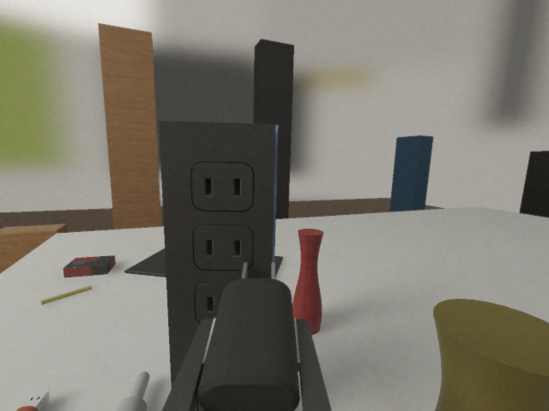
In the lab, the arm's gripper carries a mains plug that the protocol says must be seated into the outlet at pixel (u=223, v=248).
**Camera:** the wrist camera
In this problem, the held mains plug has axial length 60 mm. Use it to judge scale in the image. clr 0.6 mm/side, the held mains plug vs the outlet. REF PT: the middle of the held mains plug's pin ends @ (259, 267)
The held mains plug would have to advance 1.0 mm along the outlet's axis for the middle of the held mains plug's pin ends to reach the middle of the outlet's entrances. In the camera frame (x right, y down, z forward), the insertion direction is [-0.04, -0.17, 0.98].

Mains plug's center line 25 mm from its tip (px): (256, 307)
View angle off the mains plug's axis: 36°
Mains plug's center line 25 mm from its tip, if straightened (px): (258, 293)
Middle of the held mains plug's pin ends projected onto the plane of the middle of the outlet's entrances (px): (259, 266)
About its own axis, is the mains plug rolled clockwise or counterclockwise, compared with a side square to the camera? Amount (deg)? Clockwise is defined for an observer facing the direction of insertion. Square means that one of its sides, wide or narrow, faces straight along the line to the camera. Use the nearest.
5° counterclockwise
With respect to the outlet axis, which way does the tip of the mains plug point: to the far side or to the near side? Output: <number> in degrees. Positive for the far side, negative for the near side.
-14
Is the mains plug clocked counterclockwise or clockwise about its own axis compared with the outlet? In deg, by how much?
2° counterclockwise
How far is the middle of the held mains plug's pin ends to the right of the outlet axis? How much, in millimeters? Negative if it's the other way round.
18.4
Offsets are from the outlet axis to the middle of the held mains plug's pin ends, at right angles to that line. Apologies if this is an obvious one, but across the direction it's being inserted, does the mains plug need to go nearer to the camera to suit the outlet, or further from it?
nearer
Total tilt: 14°
